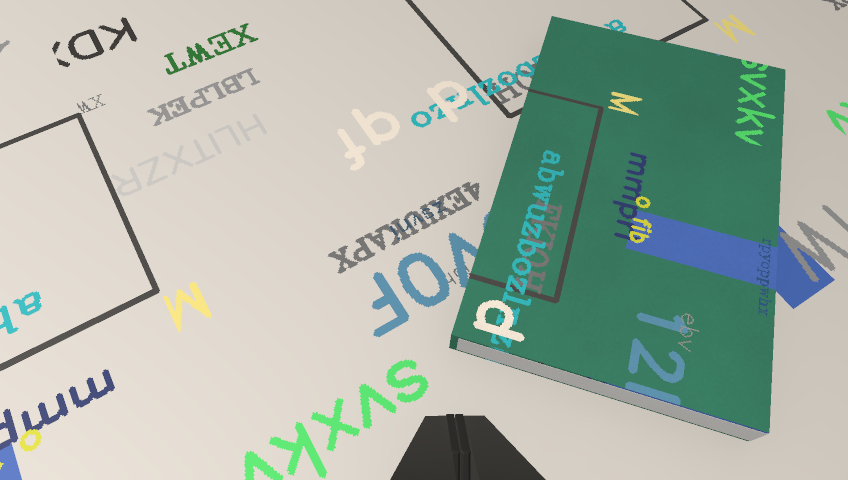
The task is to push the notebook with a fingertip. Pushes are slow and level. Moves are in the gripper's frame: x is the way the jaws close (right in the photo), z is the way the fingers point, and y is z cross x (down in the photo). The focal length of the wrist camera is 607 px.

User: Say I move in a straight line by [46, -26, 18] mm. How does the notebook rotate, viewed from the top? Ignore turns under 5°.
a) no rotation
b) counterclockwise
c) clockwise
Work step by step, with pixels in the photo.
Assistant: The push goes from [454, 428] to [614, 312].
In the photo, it goes mostly right.
The center of mass is at [634, 194].
The push's line passes below the center of mass.
Pushing right, below the center of mass, turns it counterclockwise.
Answer: b
